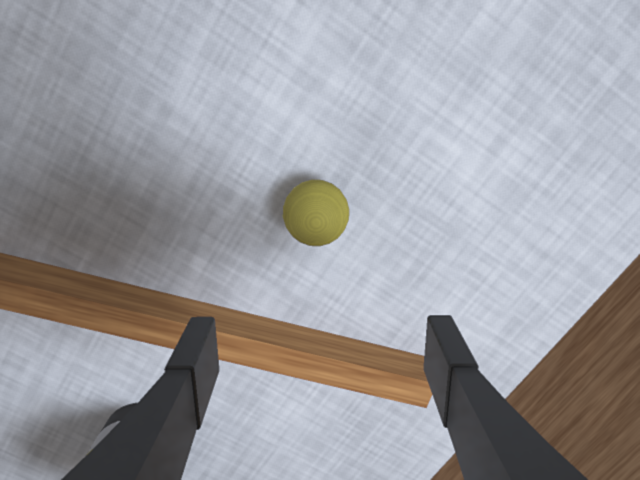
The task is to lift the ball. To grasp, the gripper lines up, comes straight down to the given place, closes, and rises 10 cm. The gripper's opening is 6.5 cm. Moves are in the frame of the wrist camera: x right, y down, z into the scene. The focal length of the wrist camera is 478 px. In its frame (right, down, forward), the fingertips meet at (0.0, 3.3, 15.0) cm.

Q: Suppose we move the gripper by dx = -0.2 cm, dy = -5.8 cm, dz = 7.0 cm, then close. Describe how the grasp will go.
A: It slips out of the fingers as they lift.
